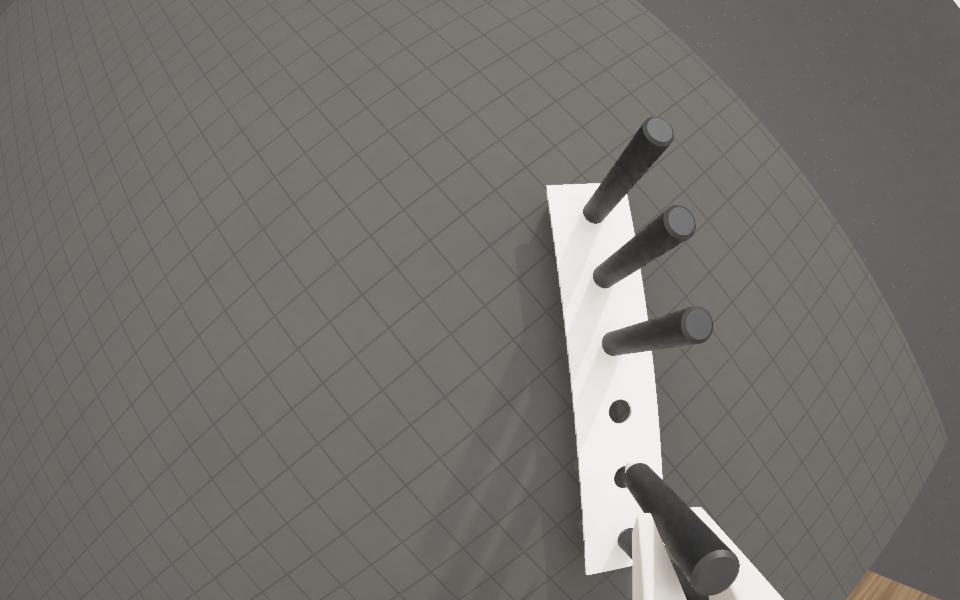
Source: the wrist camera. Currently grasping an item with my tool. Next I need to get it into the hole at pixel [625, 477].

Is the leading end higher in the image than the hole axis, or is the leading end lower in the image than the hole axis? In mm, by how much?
higher, 9.7 mm
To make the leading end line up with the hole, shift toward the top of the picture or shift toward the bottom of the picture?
down
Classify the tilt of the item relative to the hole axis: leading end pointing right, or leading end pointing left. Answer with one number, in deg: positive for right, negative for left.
+9
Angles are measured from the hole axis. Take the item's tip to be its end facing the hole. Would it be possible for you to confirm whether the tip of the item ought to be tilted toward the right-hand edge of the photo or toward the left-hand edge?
It ought to be tilted toward the left-hand edge.
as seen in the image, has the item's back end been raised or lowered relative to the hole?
it's been lowered.
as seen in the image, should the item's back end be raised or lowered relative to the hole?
it should be raised.
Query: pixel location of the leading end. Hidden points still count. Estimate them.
[628, 464]
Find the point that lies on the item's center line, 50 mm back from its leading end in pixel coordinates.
[665, 511]
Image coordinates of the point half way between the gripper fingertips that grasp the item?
[665, 518]
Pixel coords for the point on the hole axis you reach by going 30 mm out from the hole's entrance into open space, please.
[654, 495]
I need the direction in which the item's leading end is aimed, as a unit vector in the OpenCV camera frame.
[0.11, 0.09, 0.99]
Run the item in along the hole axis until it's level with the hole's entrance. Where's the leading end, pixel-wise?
[610, 455]
